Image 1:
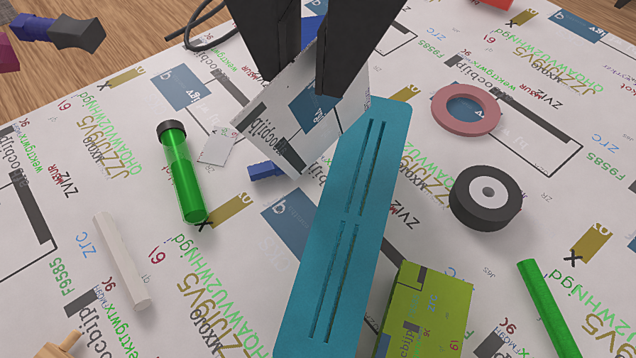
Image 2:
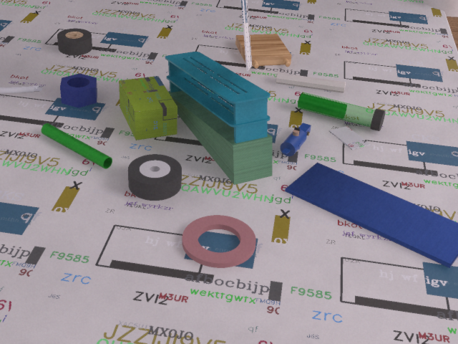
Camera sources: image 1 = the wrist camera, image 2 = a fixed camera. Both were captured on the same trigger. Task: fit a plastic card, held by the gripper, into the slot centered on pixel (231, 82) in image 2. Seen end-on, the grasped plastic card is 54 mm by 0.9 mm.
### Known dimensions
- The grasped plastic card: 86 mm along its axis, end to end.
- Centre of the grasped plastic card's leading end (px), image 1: (332, 143)
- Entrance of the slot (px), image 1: (359, 163)
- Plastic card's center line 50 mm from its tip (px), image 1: (316, 105)
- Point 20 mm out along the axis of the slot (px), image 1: (361, 144)
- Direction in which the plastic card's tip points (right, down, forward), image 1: [0.16, 0.20, 0.97]
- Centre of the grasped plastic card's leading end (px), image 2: (249, 68)
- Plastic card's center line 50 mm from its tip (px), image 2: (244, 4)
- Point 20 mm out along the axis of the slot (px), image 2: (231, 58)
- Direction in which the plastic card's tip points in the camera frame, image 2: [0.08, 0.97, 0.23]
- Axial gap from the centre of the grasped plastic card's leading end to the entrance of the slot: 10.0 mm
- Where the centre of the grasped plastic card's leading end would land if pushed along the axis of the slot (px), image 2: (249, 80)
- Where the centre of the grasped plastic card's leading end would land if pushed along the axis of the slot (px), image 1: (332, 152)
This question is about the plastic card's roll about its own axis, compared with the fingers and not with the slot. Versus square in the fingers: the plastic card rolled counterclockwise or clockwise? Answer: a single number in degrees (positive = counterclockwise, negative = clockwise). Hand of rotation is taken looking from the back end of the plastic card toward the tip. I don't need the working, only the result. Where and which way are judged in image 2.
-30
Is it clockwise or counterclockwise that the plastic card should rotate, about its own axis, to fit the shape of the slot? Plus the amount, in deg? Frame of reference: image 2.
Counterclockwise, 31°
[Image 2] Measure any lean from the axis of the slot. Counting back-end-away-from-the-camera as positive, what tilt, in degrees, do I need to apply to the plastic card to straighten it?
-13 degrees
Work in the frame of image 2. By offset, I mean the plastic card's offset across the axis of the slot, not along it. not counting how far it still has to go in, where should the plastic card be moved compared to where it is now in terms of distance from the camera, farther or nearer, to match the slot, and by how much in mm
nearer, 4.4 mm
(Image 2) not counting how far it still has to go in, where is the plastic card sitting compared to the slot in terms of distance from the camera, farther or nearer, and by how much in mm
farther, 4.4 mm
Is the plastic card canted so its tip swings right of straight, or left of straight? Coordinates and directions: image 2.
Right
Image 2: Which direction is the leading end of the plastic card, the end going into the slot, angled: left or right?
right
